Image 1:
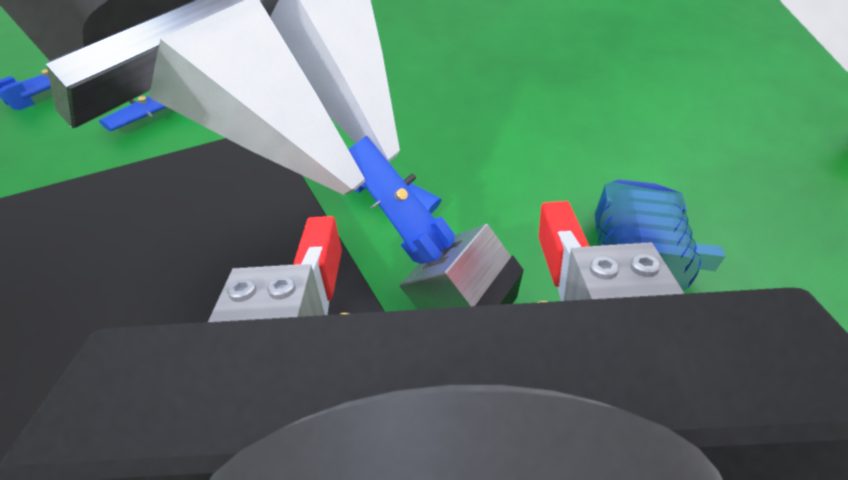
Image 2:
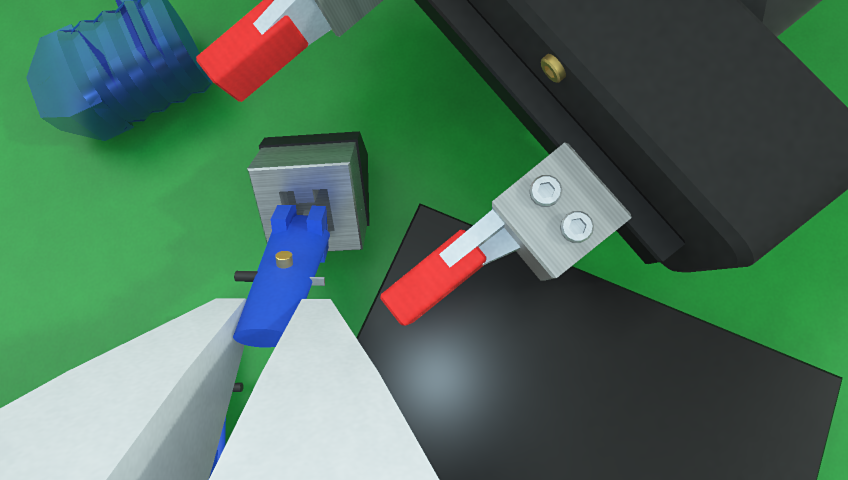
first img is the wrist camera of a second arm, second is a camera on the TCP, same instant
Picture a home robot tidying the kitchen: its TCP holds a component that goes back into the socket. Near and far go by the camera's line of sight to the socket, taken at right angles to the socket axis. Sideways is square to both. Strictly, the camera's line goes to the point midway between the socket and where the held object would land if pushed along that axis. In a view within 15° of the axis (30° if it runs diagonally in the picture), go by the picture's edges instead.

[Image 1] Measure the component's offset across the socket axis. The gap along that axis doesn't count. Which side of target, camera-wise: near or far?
Far.
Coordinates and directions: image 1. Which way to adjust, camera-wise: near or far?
Near.
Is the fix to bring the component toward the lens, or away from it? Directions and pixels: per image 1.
Toward the lens, 2.3 mm.
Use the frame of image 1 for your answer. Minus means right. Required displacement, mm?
-0.8 mm
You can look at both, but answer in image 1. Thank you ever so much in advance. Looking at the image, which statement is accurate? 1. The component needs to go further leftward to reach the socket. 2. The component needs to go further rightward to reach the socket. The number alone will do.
2
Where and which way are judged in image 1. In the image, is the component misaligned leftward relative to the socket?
Yes
